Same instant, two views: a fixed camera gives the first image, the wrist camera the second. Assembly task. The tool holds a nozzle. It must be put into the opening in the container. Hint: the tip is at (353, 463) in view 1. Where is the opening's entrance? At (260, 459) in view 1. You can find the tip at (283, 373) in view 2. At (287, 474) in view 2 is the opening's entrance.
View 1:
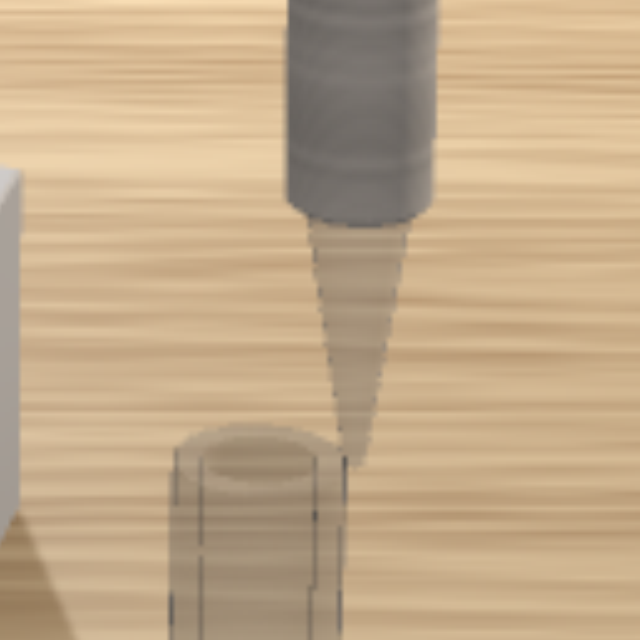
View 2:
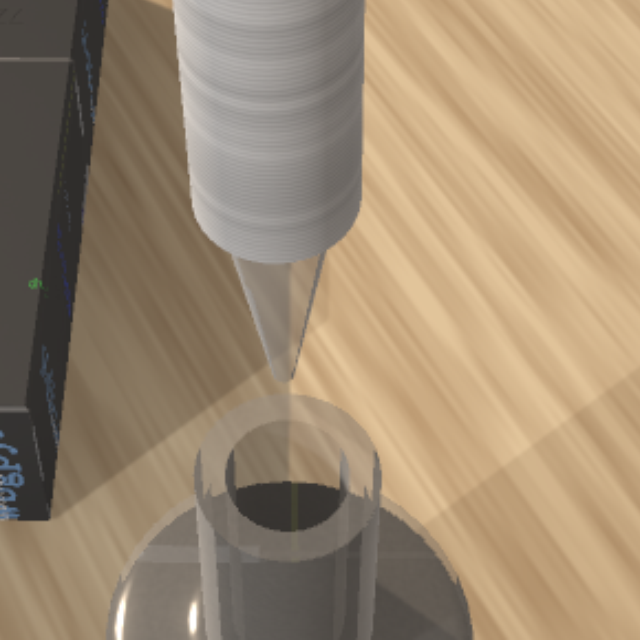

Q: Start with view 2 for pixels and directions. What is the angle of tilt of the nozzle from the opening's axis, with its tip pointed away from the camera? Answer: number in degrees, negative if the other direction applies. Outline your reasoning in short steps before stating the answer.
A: Tip at (283, 373)
50 mm back along its center line: (270, 44)
If it were straight, that would be at (279, 33)
The difference has a component of 11.0 px nearer to the camera
At about 8.65 px/mm, that's 11.0 / 8.65 = 1.3 mm
Its top leans asin(1.3 / 50) = 1° that way, so its tip points further from the camera
Final answer: 1
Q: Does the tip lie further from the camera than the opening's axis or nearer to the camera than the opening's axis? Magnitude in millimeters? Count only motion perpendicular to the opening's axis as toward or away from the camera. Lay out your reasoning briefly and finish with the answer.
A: View 2: tip at (283, 373), opening at (287, 474)
View 1: tip at (353, 463), opening at (260, 459)
Let g be the gap along the axis, d the offset away from view 2's camera, and s the offset to the right in view 2
s ≈ -0.3 mm
In view 2 it looks 10.1 mm out along the axis: 0.51 g + 0.86 d = 10.1
In view 1 it looks 0.0 mm out along the axis: 0.91 g - 0.16 d - 0.38 s = 0.0
Solving: g = 1.8 mm, d = 10.7 mm
Final answer: 10.7 mm further
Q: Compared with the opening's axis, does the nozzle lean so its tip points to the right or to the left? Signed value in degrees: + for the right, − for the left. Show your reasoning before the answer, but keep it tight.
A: Tip at (283, 373)
50 mm back along its center line: (270, 44)
If it were straight, that would be at (279, 33)
The difference has a component of 9.4 px to the left
At about 12.05 px/mm, that's 9.4 / 12.05 = 0.8 mm
Its top leans asin(0.8 / 50) = 1° that way, so its tip points to the right
Final answer: 1
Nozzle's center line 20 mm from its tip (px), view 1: (357, 286)
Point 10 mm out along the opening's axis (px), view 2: (287, 419)
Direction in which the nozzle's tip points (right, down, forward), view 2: [0.05, 0.70, 0.71]
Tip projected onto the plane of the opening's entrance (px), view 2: (283, 382)
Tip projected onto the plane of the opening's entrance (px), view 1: (353, 478)
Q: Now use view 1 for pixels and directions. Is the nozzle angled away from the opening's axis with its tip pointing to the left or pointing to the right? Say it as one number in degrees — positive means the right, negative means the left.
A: 1
